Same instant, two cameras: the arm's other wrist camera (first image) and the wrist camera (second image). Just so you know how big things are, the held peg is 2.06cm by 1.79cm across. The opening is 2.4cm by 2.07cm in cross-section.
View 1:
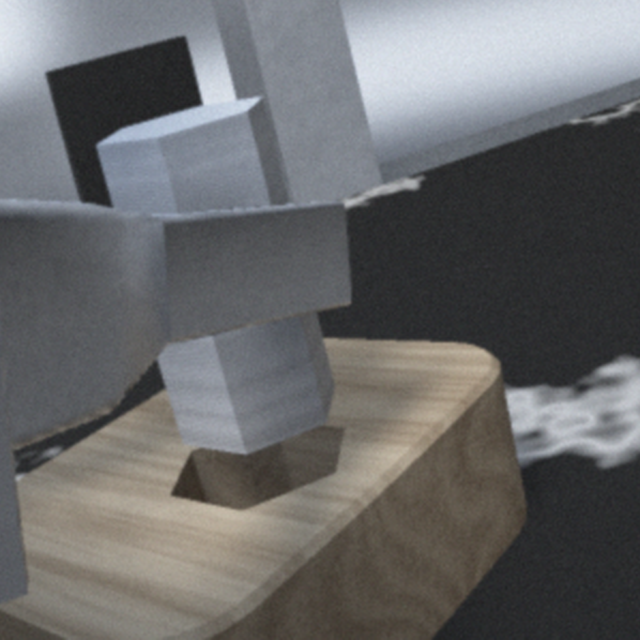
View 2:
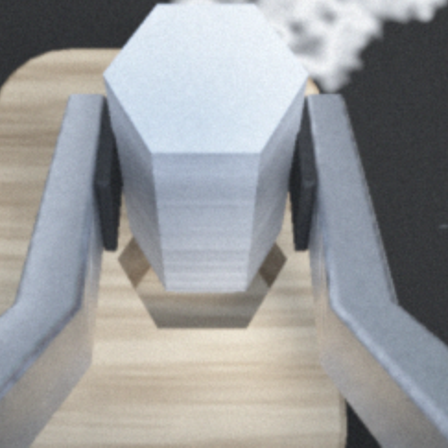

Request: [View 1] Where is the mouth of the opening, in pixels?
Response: [259, 461]
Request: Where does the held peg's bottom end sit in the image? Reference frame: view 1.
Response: [260, 415]
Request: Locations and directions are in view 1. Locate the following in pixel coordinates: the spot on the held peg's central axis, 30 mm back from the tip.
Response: [197, 184]
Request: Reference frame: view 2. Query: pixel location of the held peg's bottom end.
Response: [205, 230]
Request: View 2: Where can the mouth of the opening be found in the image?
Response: [202, 259]
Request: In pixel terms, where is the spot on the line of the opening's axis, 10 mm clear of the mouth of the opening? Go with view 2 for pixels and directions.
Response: [202, 230]
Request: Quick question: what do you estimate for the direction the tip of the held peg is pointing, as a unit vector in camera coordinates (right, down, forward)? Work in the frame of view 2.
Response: [0.00, 0.63, 0.78]
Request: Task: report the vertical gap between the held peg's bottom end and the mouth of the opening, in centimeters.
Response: 0.56 cm
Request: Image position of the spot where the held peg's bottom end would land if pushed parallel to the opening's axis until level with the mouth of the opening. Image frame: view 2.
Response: [205, 247]
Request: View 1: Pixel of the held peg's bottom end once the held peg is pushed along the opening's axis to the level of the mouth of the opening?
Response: [272, 454]
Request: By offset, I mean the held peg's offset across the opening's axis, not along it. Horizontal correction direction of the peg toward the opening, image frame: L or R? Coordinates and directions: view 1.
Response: L
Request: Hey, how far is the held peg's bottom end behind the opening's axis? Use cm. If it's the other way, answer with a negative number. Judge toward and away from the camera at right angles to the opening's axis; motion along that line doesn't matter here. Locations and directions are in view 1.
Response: 0.10
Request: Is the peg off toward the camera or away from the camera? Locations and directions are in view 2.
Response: away from the camera
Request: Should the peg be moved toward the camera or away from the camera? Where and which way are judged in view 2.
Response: toward the camera
